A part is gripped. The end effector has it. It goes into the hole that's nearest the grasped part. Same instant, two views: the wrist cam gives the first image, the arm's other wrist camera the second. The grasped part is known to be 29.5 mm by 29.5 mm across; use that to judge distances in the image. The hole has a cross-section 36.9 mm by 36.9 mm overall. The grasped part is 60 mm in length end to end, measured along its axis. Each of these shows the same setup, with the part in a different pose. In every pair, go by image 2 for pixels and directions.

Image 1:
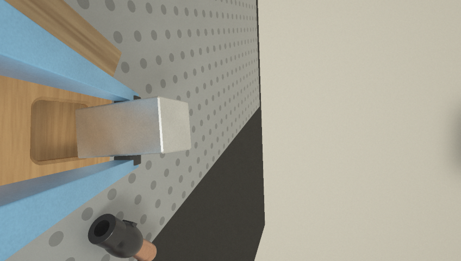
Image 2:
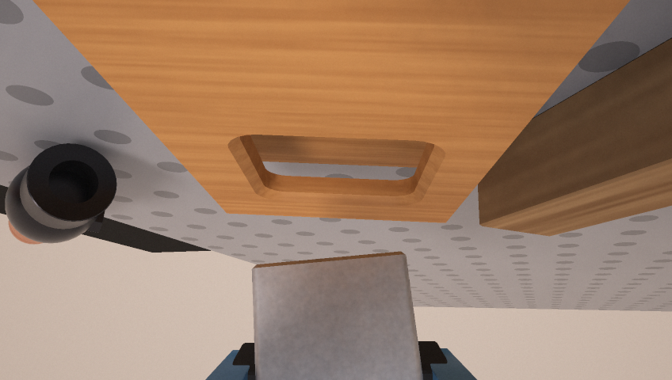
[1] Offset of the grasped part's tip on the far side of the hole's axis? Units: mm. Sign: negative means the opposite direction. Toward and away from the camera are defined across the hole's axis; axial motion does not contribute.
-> +7
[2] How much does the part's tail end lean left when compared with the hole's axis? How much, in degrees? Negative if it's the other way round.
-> -8
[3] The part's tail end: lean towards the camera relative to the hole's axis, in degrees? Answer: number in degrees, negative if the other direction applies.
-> +1
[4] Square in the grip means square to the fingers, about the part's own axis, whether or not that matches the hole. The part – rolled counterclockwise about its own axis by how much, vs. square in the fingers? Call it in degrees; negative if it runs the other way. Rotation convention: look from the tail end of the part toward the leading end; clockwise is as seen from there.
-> 0
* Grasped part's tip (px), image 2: (330, 269)
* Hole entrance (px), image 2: (337, 176)
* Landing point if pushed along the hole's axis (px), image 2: (334, 187)
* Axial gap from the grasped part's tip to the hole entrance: 19 mm

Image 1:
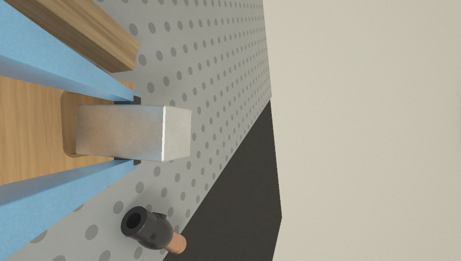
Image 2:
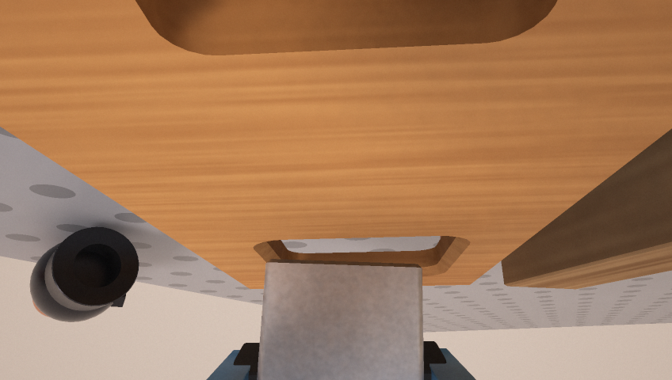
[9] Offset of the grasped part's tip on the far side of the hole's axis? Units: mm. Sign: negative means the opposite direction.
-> 0
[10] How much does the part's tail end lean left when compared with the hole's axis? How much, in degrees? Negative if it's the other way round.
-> +3
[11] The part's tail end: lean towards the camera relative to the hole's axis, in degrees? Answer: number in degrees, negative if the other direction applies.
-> -4
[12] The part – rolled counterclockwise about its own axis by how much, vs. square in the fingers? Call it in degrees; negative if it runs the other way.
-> 0
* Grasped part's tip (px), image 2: (343, 270)
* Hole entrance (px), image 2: (361, 261)
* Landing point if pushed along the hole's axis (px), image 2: (343, 262)
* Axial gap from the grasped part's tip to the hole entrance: 2 mm

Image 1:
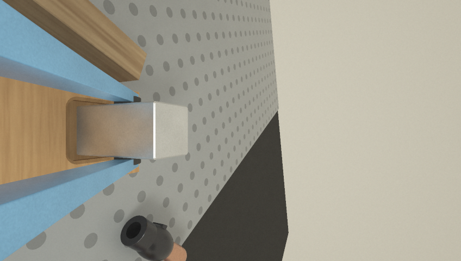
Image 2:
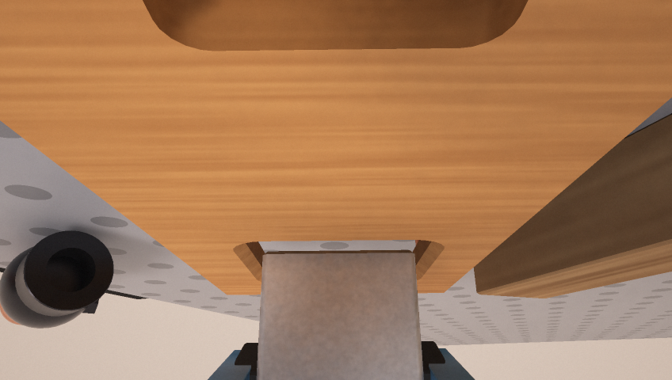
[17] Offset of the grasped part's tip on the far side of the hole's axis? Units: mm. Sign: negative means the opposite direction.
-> 0
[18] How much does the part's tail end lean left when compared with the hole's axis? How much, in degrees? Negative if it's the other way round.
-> 0
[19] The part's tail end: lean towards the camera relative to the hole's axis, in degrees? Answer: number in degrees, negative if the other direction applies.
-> 0
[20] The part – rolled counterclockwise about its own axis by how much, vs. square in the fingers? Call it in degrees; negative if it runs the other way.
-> 0
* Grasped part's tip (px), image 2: (338, 266)
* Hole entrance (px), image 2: (338, 266)
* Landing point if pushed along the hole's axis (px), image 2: (338, 266)
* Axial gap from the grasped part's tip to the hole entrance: 0 mm
